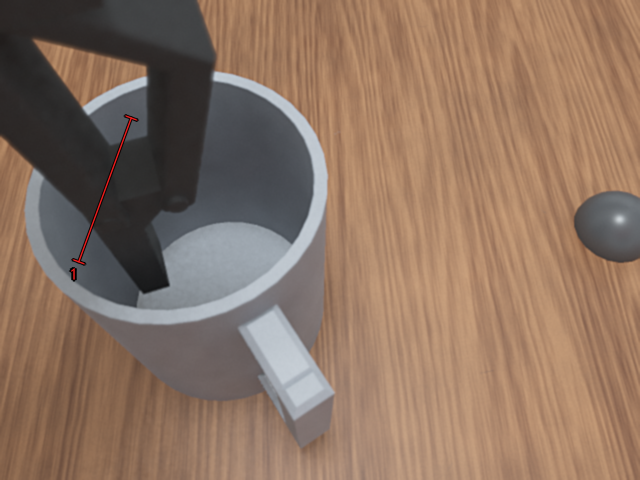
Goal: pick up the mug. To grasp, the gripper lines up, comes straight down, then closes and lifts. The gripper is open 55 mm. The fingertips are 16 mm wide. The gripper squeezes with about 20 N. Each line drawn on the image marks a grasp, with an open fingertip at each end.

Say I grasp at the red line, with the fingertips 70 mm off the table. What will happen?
A finger hits the mug on the way in.
